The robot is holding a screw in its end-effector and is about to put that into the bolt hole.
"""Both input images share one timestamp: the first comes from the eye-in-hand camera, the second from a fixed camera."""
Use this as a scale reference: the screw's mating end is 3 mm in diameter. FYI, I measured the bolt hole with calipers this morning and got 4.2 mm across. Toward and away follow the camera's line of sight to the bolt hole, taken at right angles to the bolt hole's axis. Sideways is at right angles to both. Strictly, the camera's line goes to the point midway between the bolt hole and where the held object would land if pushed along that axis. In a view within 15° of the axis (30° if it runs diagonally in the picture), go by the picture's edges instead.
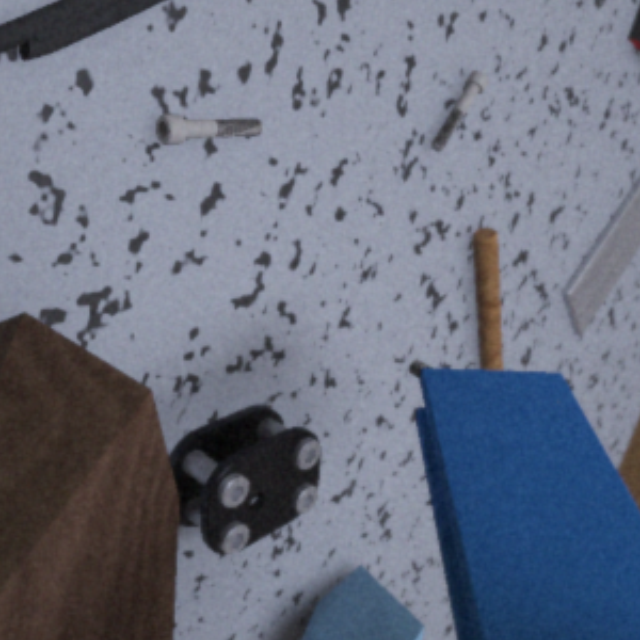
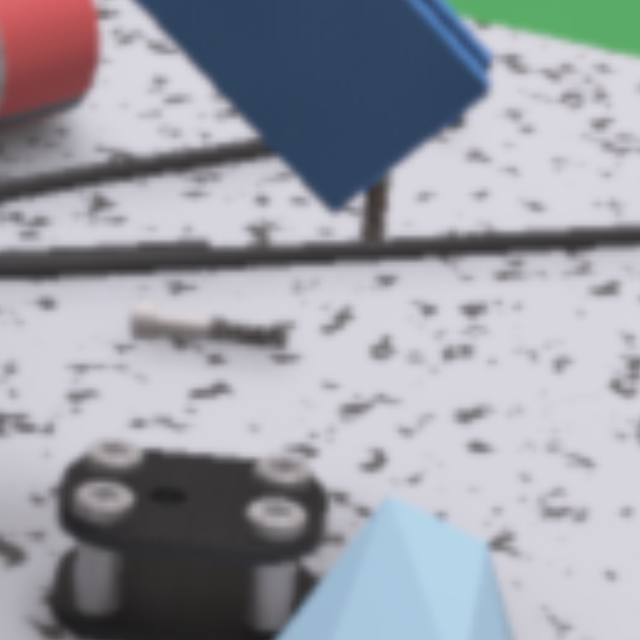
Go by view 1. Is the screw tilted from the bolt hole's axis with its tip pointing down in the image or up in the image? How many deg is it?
Unclear from this view: probably between 35° up and 6° down. I'd look again from closer, or from another side.
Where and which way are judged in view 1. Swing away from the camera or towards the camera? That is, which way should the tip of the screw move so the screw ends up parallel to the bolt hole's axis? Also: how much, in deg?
Unclear from this view: somewhere between 32° towards and 9° away. I'd look again from closer, or from another side.
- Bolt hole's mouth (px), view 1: (257, 501)
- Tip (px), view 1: (413, 366)
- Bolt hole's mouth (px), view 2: (168, 496)
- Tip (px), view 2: (372, 236)
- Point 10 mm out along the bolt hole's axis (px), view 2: (174, 415)
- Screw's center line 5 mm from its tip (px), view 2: (376, 198)
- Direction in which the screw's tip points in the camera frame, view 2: [-0.03, 0.82, 0.57]
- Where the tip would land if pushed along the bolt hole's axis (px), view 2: (357, 391)
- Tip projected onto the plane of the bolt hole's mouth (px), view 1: (334, 330)
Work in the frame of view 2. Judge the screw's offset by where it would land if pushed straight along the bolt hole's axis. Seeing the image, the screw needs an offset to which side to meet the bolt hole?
The left
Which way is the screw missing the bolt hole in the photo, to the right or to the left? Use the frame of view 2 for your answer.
It's missing it to the right.
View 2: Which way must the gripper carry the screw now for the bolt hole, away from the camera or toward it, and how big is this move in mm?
Toward the camera, 30.6 mm.
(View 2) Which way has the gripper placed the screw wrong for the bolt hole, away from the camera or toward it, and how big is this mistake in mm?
Away from the camera, 30.6 mm.
